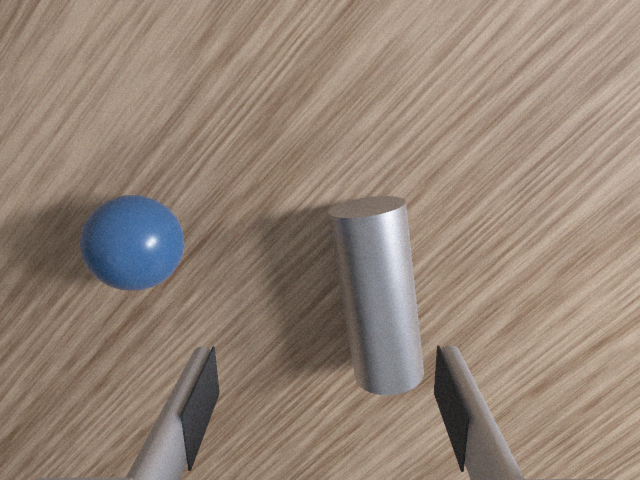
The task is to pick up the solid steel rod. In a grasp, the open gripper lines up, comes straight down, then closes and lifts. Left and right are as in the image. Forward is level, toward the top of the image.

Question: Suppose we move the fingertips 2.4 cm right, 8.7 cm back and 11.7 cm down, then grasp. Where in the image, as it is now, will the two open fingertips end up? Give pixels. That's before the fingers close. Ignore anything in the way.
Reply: [318, 380] and [419, 380]

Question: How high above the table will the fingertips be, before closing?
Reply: 1.5 cm

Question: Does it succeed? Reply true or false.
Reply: false

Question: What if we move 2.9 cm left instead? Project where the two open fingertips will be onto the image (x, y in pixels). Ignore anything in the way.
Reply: [110, 368] and [325, 368]

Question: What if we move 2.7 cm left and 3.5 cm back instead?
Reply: [133, 472] and [330, 473]

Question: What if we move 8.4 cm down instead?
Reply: [261, 260] and [391, 258]

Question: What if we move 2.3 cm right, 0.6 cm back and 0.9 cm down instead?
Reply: [306, 370] and [508, 370]
